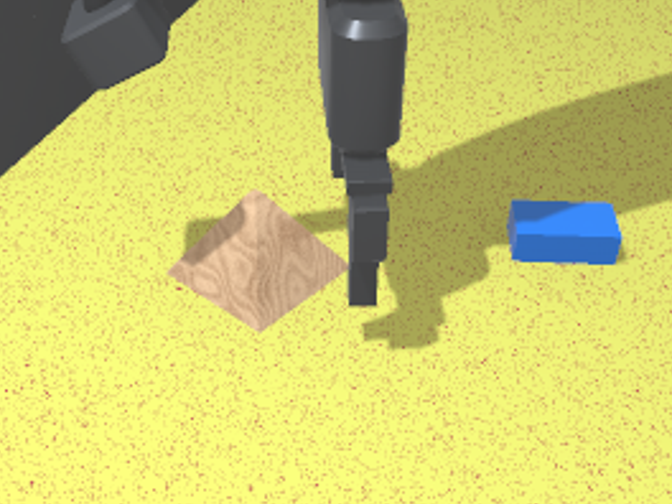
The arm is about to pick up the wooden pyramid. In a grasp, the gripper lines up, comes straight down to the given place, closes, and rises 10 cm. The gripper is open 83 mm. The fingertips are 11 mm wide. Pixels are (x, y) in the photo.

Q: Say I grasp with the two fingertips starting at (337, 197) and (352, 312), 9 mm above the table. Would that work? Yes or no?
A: No
